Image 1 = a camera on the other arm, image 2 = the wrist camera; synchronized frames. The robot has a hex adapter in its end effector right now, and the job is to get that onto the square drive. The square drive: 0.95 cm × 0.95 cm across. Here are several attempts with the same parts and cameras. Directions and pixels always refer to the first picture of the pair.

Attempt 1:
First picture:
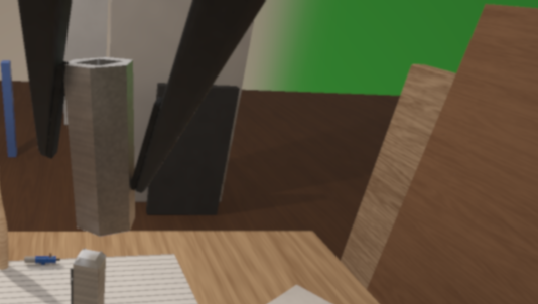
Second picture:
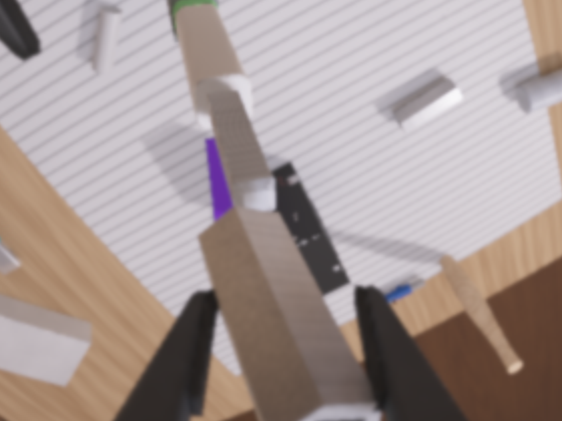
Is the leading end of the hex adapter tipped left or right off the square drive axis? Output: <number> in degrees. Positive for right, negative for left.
5
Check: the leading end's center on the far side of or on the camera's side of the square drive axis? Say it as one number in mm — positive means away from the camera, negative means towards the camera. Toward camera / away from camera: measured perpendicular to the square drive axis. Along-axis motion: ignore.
-3.9
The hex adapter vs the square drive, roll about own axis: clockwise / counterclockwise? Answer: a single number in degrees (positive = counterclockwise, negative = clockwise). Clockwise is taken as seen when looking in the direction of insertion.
-26
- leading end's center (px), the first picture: (106, 222)
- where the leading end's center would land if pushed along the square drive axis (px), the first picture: (105, 261)

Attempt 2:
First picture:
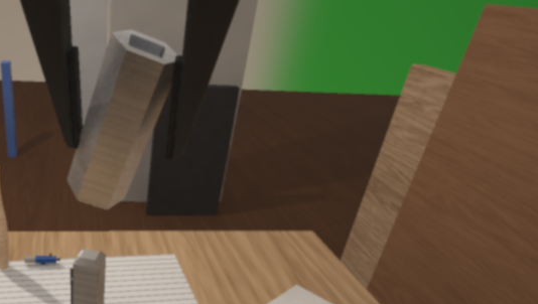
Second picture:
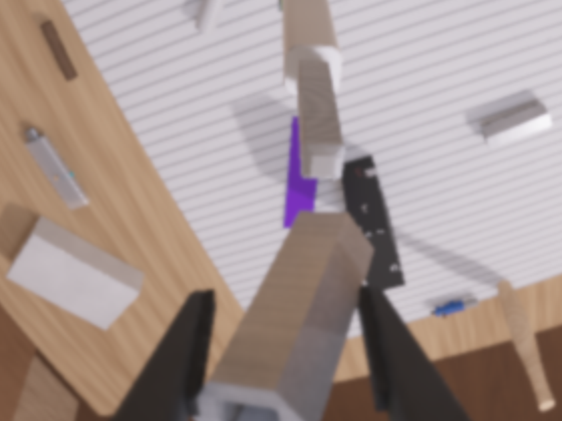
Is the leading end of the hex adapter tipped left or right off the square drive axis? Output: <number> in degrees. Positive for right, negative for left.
-15
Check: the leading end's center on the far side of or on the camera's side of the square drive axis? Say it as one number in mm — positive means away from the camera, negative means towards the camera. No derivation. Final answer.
4.2
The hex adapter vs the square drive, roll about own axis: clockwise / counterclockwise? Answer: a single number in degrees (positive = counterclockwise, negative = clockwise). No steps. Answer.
12
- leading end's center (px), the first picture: (95, 190)
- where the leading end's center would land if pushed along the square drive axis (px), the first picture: (94, 248)

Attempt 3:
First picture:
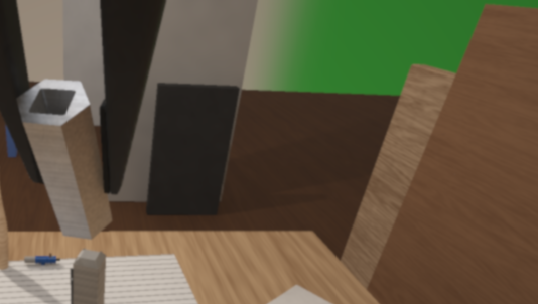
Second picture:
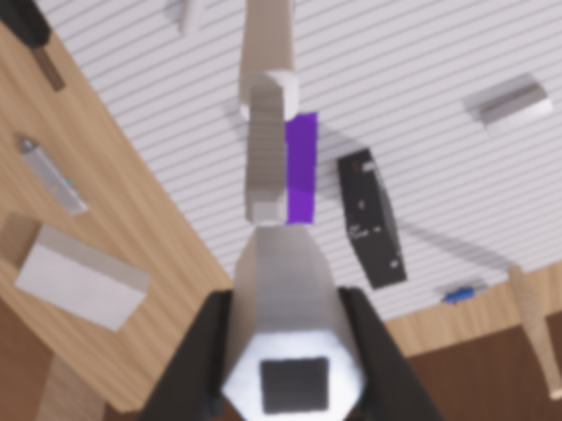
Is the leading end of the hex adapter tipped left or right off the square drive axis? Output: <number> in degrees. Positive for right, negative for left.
10
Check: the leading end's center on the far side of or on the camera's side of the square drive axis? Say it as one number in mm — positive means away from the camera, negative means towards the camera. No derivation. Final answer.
4.7
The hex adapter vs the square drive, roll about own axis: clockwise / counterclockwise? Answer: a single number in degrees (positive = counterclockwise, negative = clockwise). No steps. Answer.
1
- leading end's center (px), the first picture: (84, 217)
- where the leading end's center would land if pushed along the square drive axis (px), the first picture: (84, 247)

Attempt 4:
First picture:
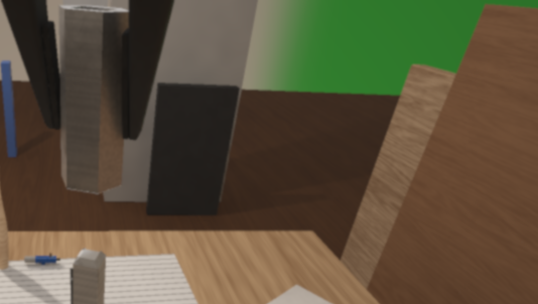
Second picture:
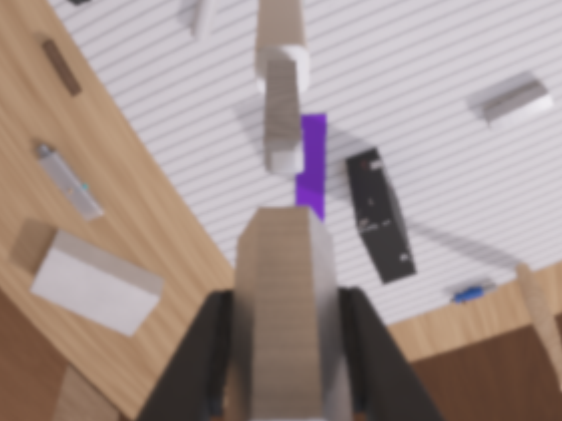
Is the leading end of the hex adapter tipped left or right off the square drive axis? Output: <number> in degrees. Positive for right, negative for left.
0
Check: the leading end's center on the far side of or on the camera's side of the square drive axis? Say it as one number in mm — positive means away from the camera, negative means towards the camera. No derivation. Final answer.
0.0
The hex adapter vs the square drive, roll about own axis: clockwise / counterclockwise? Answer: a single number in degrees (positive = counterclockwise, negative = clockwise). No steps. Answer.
0
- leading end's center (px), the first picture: (91, 181)
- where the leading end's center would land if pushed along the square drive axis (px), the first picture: (89, 254)

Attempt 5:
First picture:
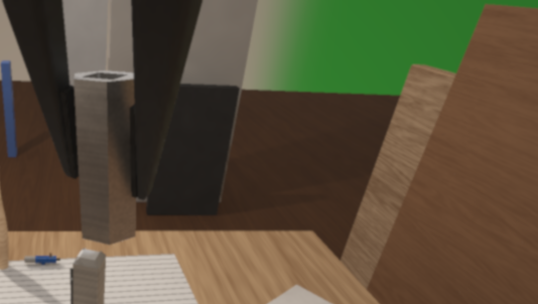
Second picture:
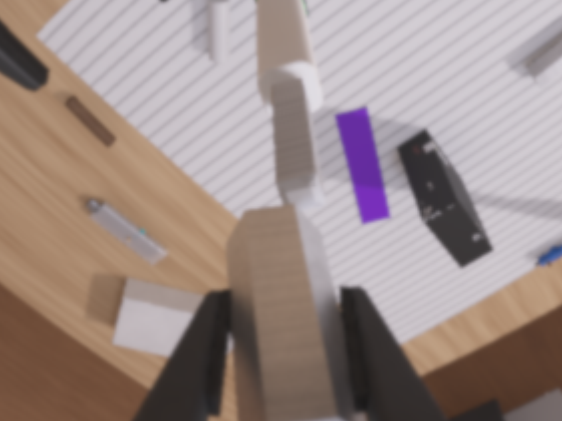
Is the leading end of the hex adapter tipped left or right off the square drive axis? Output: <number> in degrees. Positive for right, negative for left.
3
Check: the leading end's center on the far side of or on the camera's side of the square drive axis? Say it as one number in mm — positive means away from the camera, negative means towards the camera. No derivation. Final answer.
-2.8
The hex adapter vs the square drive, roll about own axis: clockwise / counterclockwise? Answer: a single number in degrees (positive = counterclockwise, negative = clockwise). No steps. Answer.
-11
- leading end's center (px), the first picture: (108, 231)
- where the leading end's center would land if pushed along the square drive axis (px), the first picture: (107, 259)
